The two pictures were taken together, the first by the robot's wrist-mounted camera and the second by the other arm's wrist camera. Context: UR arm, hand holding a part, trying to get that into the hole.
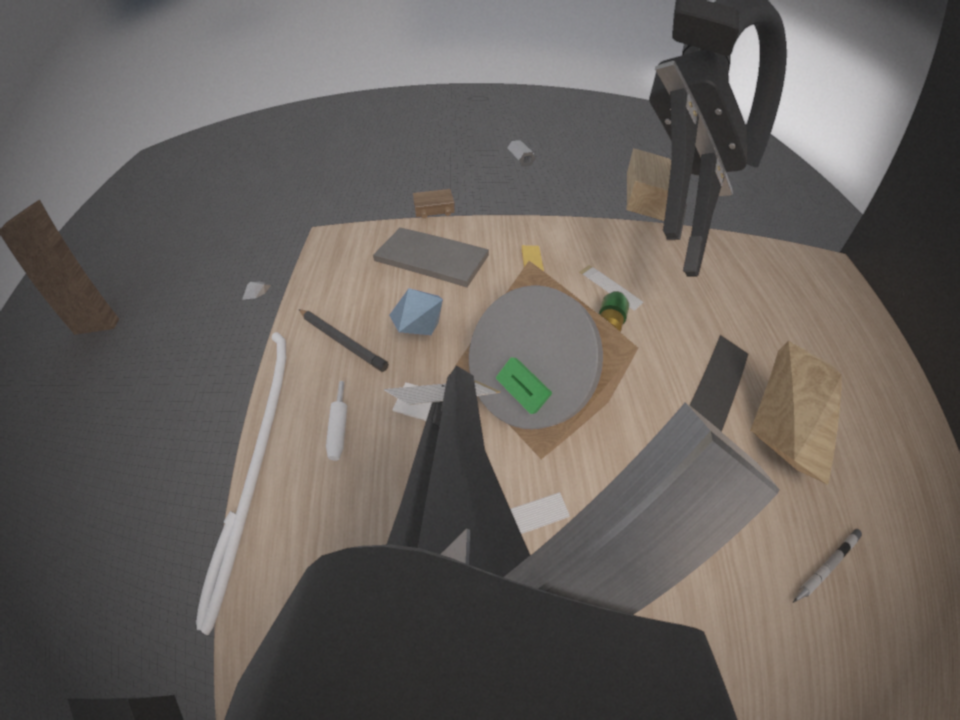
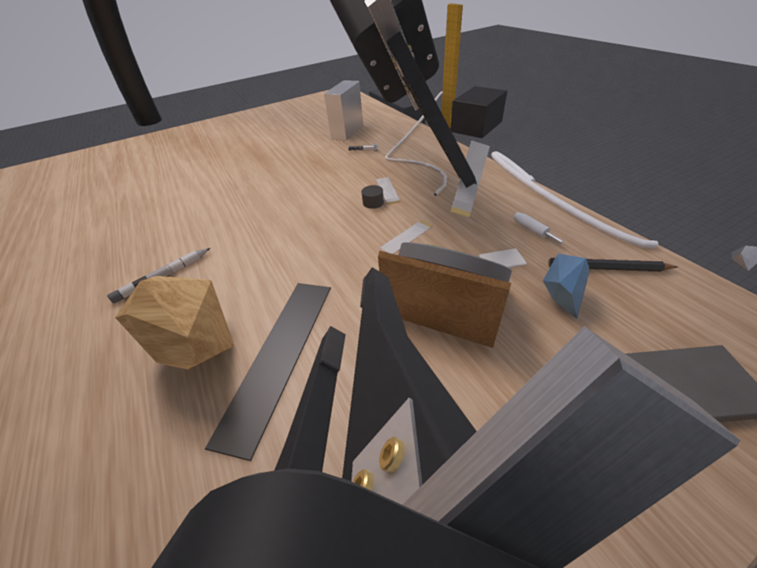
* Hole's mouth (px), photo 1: x=521, y=385
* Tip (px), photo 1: x=488, y=386
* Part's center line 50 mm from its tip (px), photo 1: x=412, y=395
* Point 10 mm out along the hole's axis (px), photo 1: x=512, y=385
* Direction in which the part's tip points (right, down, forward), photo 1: [0.60, -0.01, 0.80]
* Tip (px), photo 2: x=459, y=214
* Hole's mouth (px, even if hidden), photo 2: x=446, y=249
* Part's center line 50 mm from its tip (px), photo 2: x=477, y=153
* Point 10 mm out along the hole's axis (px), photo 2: x=450, y=237
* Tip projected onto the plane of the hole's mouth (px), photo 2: x=449, y=250
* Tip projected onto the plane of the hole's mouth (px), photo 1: x=516, y=385
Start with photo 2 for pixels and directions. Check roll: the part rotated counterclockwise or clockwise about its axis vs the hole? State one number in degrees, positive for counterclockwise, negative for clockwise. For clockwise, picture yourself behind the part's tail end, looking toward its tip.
21
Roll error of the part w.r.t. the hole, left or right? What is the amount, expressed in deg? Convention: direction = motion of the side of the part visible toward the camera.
Right, 21°
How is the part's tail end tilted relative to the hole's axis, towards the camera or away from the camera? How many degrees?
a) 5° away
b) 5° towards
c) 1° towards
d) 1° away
a
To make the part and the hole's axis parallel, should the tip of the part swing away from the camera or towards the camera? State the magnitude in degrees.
Away, 5°
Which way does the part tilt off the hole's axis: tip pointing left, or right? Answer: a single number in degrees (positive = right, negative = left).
-1
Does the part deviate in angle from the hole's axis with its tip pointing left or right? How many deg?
Left, 1°
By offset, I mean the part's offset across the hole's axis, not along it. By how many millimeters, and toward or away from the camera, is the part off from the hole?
1.8 mm away from the camera.
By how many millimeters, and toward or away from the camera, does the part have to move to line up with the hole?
1.8 mm toward the camera.
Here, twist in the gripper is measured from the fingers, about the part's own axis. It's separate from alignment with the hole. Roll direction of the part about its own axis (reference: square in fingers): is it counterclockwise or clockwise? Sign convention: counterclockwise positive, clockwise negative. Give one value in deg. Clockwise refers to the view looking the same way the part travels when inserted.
21
